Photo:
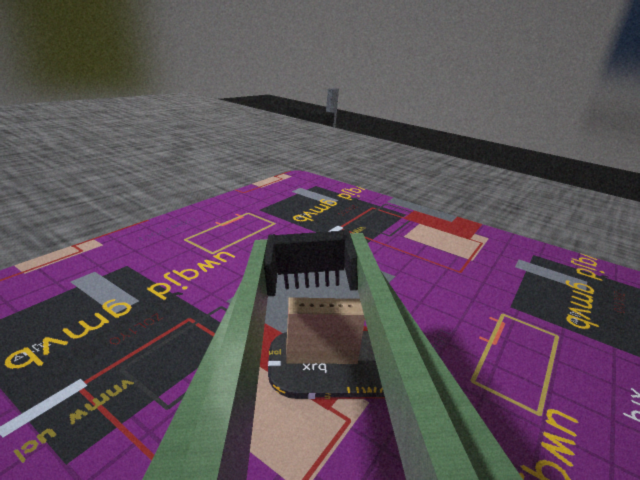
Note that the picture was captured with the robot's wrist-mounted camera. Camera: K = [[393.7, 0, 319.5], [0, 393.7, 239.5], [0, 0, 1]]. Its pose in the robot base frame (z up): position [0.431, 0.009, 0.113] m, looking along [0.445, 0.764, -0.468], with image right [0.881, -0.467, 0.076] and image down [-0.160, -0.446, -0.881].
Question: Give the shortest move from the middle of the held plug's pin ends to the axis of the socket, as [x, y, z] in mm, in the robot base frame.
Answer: [4.6, -3.2, 0.0]
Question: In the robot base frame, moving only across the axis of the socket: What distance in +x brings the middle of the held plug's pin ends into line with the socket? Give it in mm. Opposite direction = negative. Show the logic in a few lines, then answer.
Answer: Move right ≈ 5.6 mm, along [0.86, -0.51, 0.00]
Move away from the camera ≈ -0.3 mm, along [0.51, 0.86, 0.00]
x: 5.6 × 0.86 + -0.3 × 0.51 = 4.7 mm
Answer: 4.7
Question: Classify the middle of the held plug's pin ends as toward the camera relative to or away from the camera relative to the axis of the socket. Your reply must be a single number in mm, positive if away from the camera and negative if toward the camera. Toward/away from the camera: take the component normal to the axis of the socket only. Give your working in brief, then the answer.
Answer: Leading end at [312, 286], socket at [326, 305]
Gap along the axis ≈ 7.3 mm
Pushed straight in, it lands at [311, 303]
Its miss has a component of 0.6 px away from the camera
Scale that way ≈ 1.71 px/mm
Offset = 0.6 / 1.71 = 0.4 mm
Answer: 0.4
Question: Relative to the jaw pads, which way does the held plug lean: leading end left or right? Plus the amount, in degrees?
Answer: 0°
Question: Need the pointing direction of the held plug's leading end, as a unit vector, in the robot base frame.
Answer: [0.19, 0.12, -0.97]
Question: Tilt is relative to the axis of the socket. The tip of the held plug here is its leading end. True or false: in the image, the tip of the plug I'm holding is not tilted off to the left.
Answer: True
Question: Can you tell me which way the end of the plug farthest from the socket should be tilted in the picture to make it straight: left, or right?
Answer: Right
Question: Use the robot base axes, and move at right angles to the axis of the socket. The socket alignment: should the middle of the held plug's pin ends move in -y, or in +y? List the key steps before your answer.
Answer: Move right ≈ 5.6 mm, along [0.86, -0.51, 0.00]
Move away from the camera ≈ -0.3 mm, along [0.51, 0.86, 0.00]
y: 5.6 × -0.51 + -0.3 × 0.86 = -3.1 mm
Answer: -y
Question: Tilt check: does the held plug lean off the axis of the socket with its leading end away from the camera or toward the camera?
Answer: away
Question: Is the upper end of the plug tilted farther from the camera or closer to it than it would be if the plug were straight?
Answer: closer
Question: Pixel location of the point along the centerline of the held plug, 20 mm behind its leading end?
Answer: [309, 242]
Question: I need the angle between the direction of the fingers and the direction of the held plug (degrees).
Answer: 74°
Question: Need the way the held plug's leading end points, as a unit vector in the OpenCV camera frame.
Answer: [0.04, 0.77, 0.63]
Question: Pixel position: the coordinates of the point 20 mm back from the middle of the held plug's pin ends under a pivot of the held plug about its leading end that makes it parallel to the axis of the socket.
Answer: [316, 235]
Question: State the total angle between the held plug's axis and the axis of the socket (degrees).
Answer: 13°
